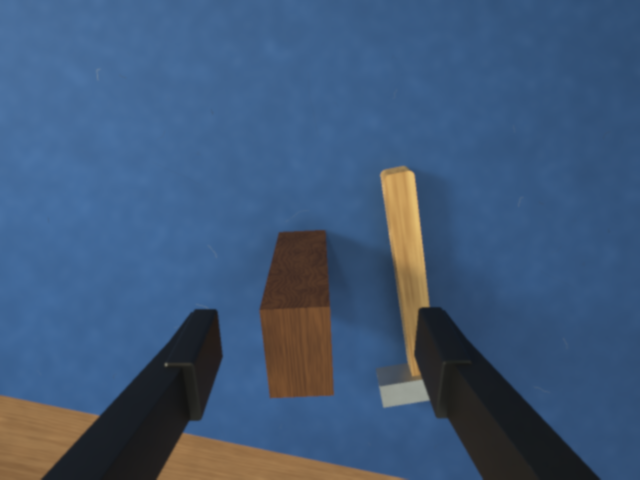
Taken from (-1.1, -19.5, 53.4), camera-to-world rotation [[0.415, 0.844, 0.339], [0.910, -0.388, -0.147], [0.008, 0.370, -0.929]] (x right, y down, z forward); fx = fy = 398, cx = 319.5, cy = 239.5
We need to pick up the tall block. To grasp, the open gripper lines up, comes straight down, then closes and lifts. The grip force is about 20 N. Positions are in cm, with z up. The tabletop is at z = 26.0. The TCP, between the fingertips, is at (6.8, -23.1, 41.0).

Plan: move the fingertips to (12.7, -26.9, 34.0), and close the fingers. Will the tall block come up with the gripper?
Yes
